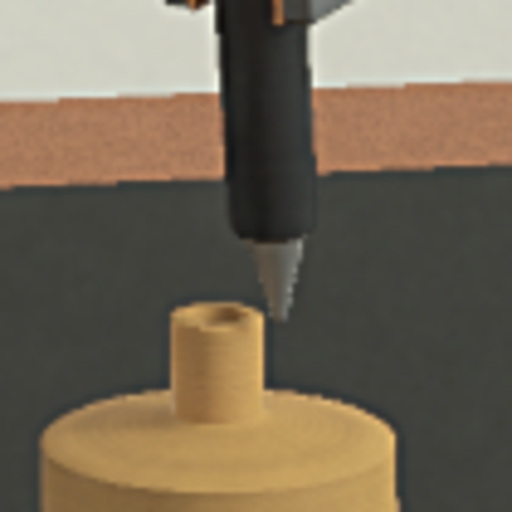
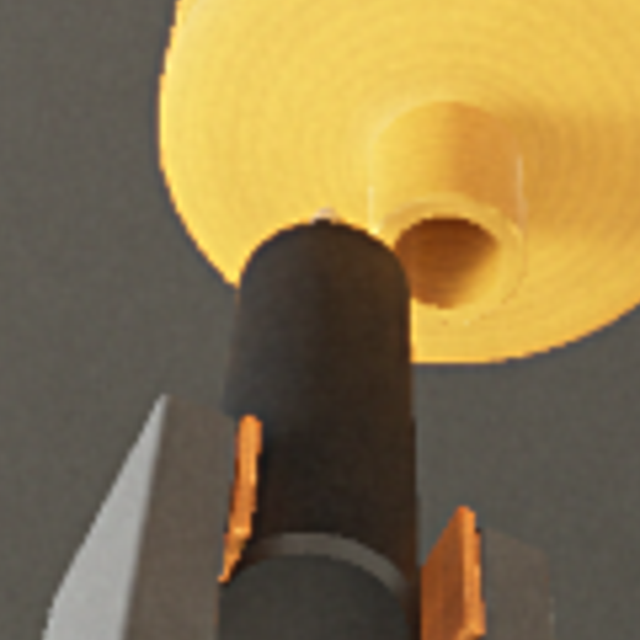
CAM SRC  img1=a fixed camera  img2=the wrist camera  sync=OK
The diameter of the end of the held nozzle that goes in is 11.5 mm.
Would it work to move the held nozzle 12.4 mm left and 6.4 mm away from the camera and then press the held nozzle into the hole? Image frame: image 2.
No. That move goes the wrong way. Swing the held nozzle's back end 10° away from the camera, pivoting on its leading end. Move the held nozzle 12.4 mm right and 6.4 mm away from the camera. Then guide it straight in.
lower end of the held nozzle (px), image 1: x=279, y=316
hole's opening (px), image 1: x=216, y=314
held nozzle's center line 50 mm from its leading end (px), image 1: x=263, y=54
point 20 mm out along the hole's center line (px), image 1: x=215, y=207
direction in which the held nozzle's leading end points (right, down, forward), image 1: [0.08, 0.96, 0.25]
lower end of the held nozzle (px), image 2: x=327, y=216
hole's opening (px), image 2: x=446, y=262
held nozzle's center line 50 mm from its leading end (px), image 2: x=314, y=481
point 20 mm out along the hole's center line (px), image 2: x=445, y=386
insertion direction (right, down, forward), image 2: [0.03, -0.60, 0.80]
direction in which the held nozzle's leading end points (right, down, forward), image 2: [0.00, -0.44, 0.90]
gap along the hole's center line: 1.7 mm
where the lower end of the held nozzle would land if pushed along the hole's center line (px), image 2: x=327, y=207
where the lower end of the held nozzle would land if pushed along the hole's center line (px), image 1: x=279, y=326
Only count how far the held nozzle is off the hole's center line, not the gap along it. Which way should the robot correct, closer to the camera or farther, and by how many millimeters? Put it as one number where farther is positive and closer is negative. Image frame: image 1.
+8.0 mm
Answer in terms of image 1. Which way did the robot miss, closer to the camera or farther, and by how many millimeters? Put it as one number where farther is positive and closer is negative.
-8.0 mm
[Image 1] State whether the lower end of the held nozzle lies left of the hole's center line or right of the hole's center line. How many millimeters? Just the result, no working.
right, 11.4 mm
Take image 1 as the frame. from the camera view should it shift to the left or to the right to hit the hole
to the left
